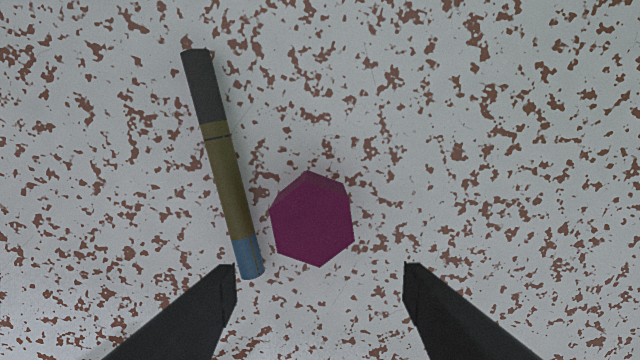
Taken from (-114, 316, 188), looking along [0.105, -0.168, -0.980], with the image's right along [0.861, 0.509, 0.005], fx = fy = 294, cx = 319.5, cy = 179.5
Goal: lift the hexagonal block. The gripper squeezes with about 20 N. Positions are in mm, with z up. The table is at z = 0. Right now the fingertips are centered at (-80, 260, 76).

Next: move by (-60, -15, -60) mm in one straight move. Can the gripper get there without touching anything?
No.

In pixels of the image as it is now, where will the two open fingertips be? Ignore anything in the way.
(163, 203) and (278, 202)
